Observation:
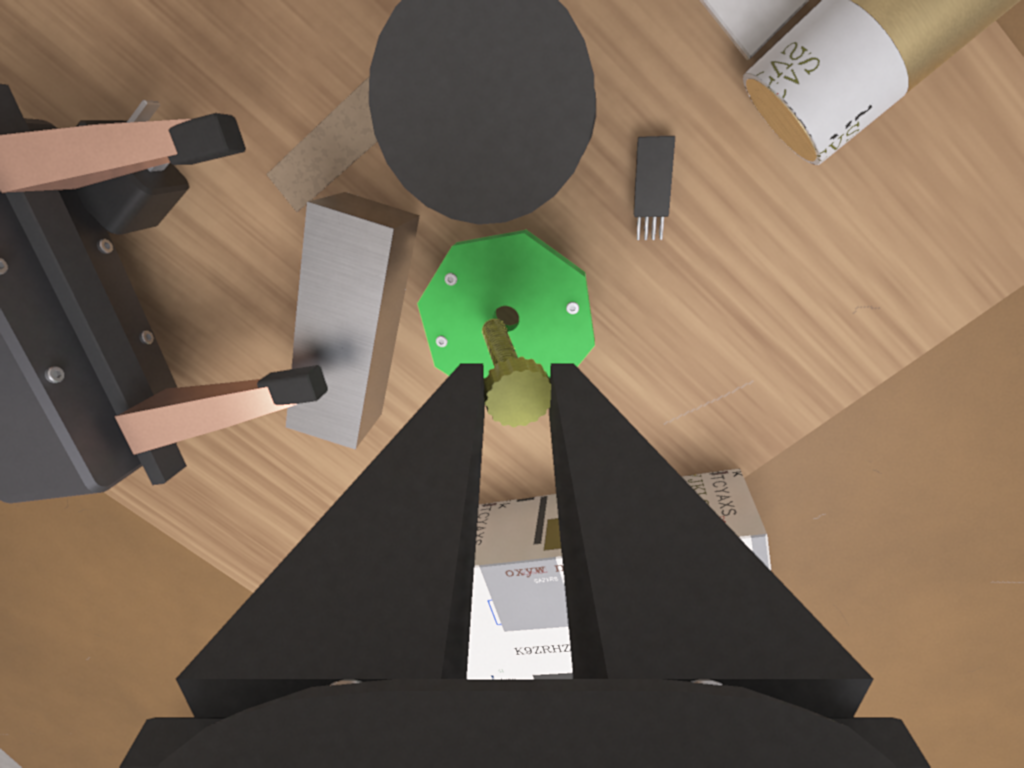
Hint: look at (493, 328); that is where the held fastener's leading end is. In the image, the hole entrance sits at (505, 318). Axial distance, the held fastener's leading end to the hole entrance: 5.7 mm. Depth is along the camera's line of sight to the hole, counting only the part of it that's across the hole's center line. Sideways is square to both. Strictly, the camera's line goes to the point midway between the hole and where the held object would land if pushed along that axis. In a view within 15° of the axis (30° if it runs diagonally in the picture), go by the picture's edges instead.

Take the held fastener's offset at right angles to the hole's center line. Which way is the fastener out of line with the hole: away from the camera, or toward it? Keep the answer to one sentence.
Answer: It is out of line away from the camera.

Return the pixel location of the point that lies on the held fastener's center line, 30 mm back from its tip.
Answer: (512, 379)

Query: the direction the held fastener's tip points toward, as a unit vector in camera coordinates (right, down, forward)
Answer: [-0.21, -0.56, 0.80]

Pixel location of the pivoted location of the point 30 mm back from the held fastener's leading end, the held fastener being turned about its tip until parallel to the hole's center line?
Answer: (474, 364)

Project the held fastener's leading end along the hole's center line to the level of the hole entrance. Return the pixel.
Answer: (496, 323)
